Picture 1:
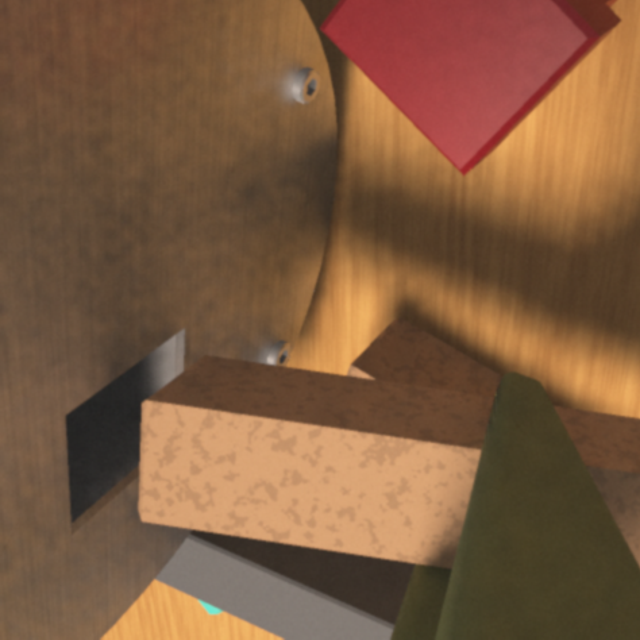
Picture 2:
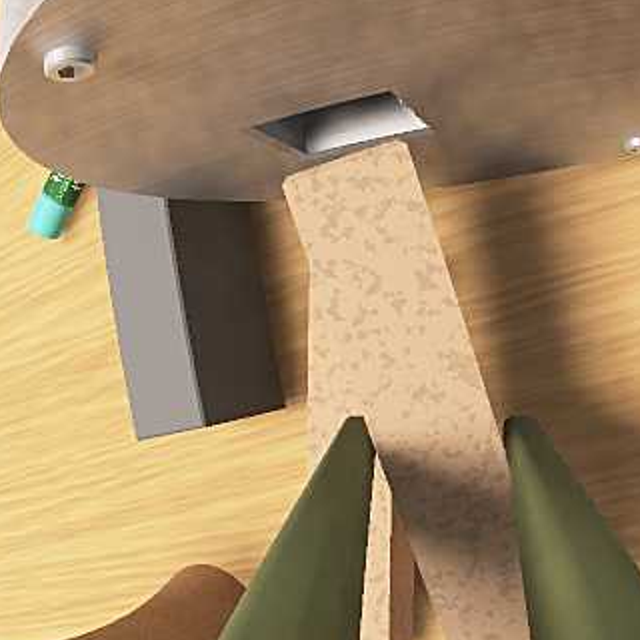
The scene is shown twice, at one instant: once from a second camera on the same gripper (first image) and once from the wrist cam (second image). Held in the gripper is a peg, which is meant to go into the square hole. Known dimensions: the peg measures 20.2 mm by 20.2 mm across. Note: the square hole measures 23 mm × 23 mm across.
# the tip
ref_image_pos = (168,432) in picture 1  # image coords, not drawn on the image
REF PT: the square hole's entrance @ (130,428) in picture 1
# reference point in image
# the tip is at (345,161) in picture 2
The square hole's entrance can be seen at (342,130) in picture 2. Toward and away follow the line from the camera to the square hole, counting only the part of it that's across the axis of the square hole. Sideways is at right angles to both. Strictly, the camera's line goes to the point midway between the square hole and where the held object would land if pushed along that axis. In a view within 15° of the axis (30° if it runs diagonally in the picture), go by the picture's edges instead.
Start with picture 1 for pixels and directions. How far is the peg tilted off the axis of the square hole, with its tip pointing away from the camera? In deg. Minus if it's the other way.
-3
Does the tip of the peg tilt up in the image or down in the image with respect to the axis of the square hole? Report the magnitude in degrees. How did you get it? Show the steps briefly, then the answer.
Tip at (168,432)
50 mm back along its center line: (468,477)
If it were straight, that would be at (441,560)
The difference has a component of 87.9 px up in the image
At about 6.68 px/mm, that's 87.9 / 6.68 = 13.2 mm
Its rear end leans asin(13.2 / 50) = 15° that way, so its tip points down in the image
Answer: 15 degrees down
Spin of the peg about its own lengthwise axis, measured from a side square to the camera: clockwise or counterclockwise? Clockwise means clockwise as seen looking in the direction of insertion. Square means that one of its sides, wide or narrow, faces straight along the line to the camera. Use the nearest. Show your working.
Across its tip, its midline runs from (166,482) to (170,381)
Square to the camera, that would run from (153,488) to (182,378)
So it's rolled about 28° counterclockwise
Answer: Counterclockwise
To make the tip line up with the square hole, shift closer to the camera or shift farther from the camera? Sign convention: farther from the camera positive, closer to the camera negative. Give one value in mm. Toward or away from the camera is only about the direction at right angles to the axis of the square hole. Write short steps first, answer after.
Picture 1: tip at (168,432), square hole at (130,428)
Picture 2: tip at (345,161), square hole at (342,130)
Let g be the gap along the axis, d the offset away from picture 1's camera, and s the offset downward in picture 1
s ≈ -1.9 mm
In picture 1 it looks 5.5 mm out along the axis: 0.88 g + 0.48 d = 5.5
In picture 2 it looks -0.1 mm across the axis (right is positive): -0.53 d - 0.85 s = -0.1
Solving: g = 4.5 mm, d = 3.2 mm
Answer: -3.2
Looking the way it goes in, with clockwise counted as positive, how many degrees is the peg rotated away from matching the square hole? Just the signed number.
+16
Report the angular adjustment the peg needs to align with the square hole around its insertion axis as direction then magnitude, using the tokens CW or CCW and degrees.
CCW 16
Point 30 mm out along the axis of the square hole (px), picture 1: (291,504)
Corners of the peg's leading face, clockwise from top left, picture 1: (142,403), (195,362), (190,457), (138,509)
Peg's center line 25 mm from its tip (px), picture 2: (391,299)
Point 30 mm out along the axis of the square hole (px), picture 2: (364,308)
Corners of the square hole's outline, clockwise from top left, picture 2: (246,130), (386,94), (428,132), (306,159)
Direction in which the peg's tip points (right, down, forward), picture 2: [-0.31, -0.91, -0.29]
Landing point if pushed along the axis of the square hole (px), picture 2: (342,136)
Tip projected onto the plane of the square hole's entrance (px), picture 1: (145,421)
